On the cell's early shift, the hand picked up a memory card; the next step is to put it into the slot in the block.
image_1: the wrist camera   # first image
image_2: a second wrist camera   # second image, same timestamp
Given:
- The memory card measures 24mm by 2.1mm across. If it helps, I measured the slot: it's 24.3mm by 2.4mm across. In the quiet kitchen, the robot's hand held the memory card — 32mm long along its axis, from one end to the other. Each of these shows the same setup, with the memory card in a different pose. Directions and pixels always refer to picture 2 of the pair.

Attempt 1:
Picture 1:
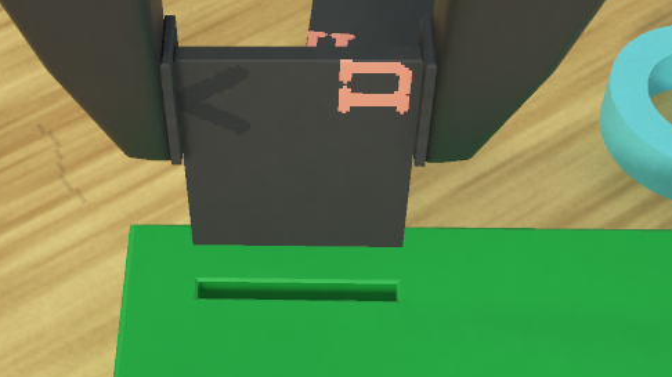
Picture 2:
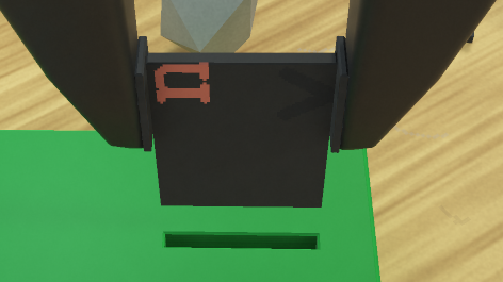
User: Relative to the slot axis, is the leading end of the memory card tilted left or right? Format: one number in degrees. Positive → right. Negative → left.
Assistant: 0
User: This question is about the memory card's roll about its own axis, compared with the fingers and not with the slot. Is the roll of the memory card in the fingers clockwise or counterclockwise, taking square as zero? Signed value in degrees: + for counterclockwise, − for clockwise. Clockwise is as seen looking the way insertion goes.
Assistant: 0
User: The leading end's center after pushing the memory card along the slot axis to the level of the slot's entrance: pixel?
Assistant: (240, 240)
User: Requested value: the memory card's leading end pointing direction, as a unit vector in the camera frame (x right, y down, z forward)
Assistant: [0.05, 0.67, 0.74]

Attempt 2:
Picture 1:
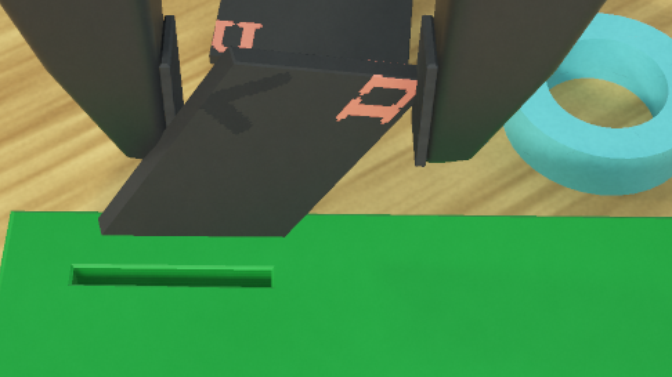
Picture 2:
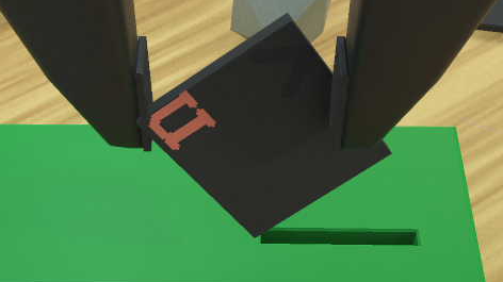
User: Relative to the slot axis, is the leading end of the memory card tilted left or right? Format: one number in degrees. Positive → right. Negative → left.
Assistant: 29
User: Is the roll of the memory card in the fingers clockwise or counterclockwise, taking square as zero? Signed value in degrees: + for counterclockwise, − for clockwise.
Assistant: 19
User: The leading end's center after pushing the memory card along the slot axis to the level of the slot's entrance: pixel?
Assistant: (316, 232)
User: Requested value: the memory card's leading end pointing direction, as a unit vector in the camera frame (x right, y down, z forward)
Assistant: [0.53, 0.57, 0.63]
